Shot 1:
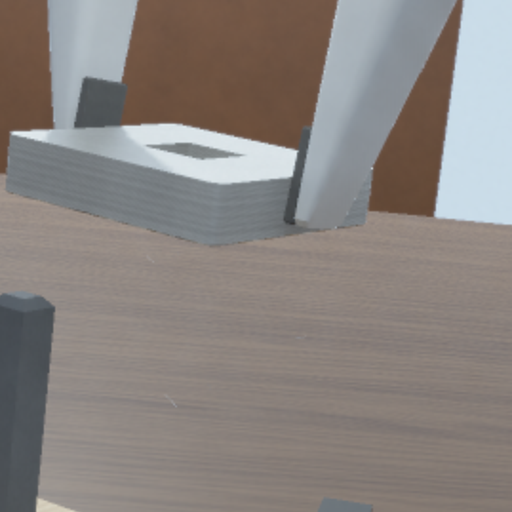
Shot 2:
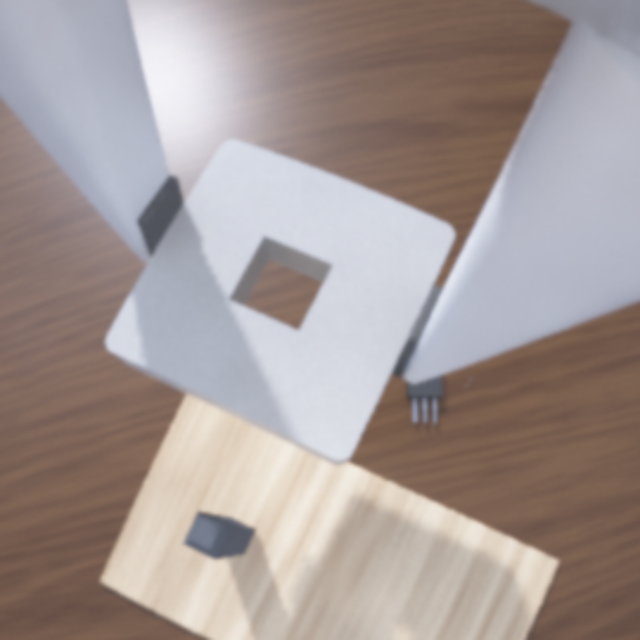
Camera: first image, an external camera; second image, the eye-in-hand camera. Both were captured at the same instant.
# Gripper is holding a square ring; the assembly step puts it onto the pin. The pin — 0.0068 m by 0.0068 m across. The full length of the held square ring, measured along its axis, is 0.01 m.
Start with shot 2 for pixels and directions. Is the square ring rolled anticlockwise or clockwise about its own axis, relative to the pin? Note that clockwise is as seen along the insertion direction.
Clockwise

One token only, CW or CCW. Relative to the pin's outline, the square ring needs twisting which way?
CCW

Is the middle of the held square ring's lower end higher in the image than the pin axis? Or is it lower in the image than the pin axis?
Higher

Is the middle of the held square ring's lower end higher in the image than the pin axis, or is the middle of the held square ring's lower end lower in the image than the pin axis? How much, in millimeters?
40.0 mm higher

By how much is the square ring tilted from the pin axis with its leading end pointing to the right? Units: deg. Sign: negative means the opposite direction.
-0.6

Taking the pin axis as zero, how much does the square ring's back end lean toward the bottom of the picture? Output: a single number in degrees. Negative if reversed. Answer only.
1.2
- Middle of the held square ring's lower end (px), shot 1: (188, 208)
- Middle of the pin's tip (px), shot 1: (22, 294)
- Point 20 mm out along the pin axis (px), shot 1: (35, 157)
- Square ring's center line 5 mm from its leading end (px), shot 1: (191, 178)
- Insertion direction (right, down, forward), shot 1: [-0.11, 0.97, 0.20]
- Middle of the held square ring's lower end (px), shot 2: (285, 302)
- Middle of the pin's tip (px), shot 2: (204, 535)
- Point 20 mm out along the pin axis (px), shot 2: (177, 535)
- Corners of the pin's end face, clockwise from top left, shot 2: (199, 521), (218, 530), (209, 549), (190, 540)
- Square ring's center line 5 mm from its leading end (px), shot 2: (283, 292)
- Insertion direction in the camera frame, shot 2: [0.08, 0.10, 0.99]
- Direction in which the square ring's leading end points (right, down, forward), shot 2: [0.07, 0.08, 0.99]
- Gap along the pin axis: 9.5 mm
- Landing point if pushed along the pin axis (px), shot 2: (289, 320)
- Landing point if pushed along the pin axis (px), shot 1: (182, 264)

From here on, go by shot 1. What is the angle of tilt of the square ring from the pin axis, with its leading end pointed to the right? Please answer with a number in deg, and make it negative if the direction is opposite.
-0.3
